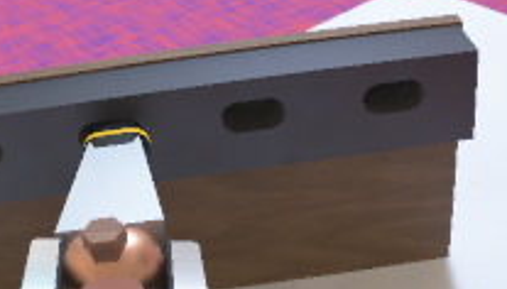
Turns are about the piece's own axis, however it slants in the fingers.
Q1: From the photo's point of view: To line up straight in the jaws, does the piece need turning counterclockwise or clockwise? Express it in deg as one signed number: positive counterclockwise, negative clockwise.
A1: -10
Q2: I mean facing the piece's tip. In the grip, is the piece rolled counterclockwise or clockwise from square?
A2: clockwise
